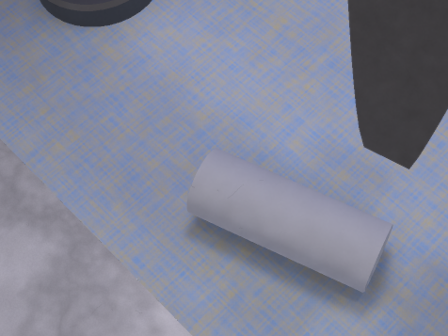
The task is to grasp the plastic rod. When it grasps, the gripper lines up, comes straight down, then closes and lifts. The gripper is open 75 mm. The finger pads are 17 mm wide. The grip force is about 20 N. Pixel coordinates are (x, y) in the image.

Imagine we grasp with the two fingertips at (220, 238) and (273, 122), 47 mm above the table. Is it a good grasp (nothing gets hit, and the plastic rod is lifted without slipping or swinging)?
No
